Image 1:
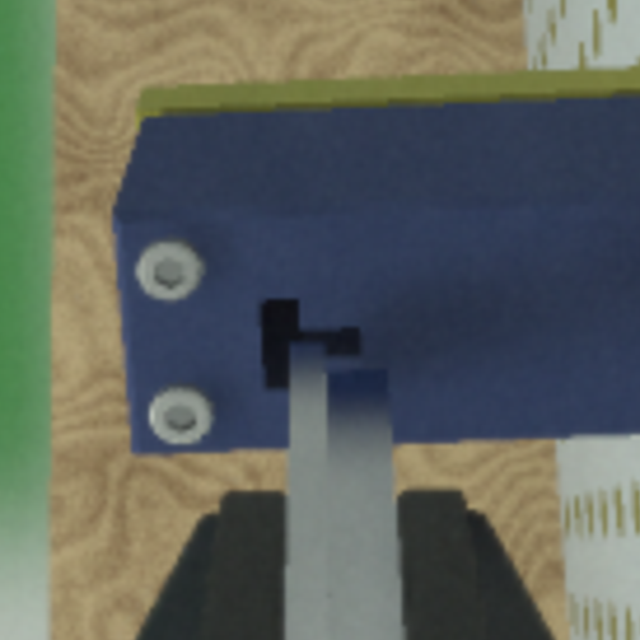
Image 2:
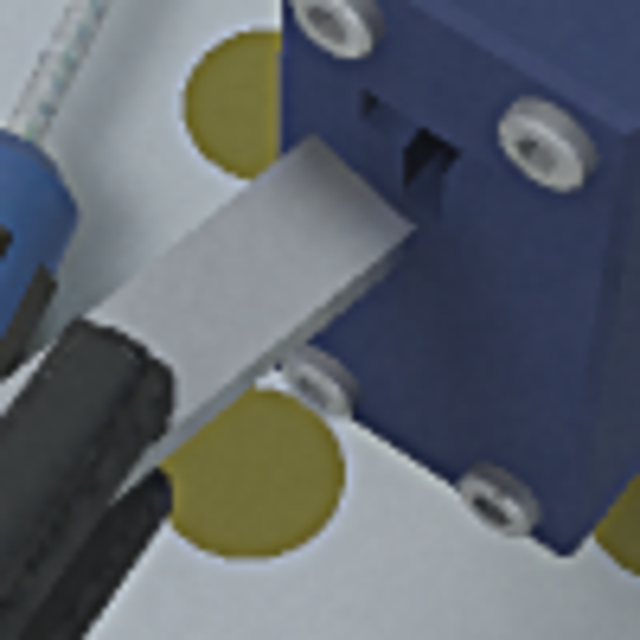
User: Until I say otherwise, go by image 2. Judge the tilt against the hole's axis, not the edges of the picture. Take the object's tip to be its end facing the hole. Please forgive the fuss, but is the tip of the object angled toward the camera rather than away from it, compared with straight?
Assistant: Yes
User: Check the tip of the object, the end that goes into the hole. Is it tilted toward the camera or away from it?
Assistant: Toward the camera
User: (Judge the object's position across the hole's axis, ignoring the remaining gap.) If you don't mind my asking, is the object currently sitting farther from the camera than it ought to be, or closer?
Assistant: farther
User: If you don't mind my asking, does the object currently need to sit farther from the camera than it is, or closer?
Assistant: closer
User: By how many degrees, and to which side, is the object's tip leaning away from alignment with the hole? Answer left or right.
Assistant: 10 degrees, right
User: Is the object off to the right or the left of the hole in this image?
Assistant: The left
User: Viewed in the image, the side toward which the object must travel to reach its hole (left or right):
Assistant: Right
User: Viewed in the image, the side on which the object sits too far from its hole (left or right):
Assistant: Left
